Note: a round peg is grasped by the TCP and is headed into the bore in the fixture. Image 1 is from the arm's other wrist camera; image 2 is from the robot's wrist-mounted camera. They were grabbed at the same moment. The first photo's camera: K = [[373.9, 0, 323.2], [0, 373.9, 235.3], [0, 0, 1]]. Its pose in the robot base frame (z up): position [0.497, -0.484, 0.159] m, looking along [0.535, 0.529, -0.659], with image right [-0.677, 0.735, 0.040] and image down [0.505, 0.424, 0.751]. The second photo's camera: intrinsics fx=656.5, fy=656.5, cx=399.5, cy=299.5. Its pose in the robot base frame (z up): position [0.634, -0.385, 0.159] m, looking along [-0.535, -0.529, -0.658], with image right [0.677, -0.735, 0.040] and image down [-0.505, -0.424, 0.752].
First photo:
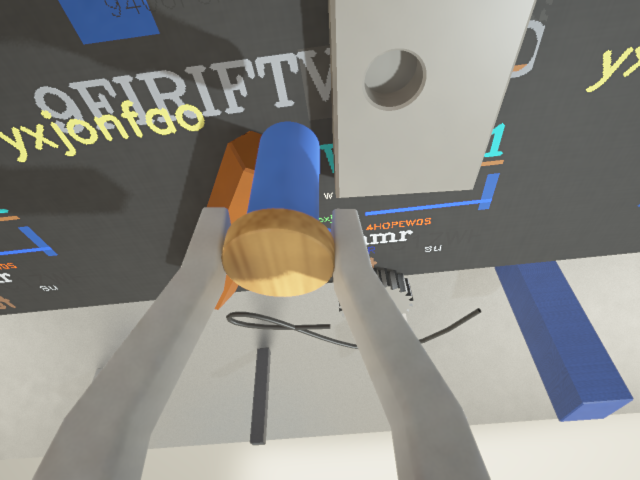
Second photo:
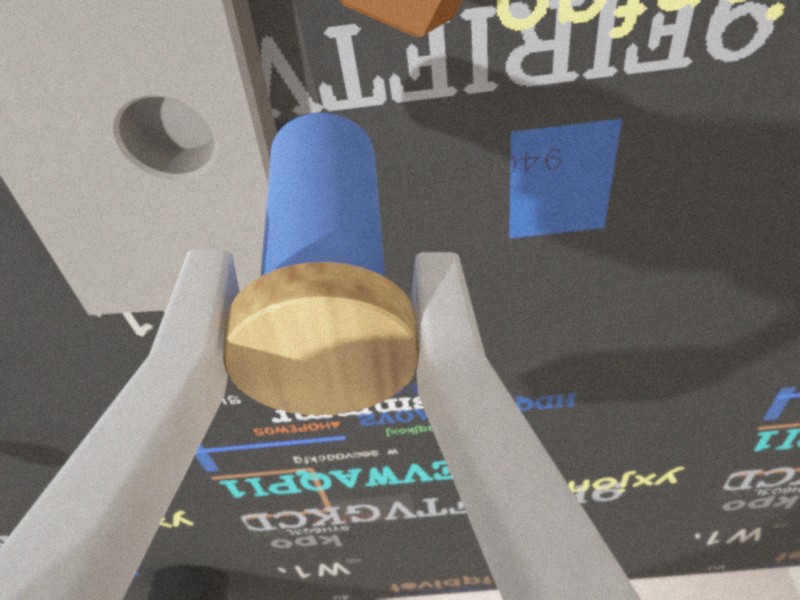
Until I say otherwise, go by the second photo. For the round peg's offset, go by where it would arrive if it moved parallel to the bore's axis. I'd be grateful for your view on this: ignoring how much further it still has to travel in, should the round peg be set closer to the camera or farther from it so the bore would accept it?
farther

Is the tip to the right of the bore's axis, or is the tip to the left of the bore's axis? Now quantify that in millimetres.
34.8 mm right

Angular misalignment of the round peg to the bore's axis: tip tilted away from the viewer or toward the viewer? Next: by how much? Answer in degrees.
1° away

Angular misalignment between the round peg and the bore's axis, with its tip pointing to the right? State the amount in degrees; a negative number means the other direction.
-2
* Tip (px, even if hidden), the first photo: (290, 144)
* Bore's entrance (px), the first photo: (394, 81)
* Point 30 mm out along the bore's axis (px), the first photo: (408, 124)
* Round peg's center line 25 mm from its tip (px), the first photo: (285, 190)
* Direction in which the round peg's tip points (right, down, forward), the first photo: [0.00, -0.76, 0.65]
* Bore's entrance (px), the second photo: (166, 140)
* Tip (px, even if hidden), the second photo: (323, 152)
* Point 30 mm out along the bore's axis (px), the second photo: (140, 220)
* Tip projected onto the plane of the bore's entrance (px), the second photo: (326, 93)
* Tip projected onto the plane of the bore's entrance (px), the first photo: (291, 111)

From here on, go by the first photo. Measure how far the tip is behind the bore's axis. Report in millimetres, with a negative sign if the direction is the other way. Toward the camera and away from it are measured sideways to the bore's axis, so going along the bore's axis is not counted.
+5.0

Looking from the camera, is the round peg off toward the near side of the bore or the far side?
Far side

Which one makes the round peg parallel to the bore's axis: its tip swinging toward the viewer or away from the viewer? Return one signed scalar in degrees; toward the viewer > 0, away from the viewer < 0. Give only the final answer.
0

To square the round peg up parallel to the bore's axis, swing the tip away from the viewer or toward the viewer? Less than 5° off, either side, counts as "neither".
neither
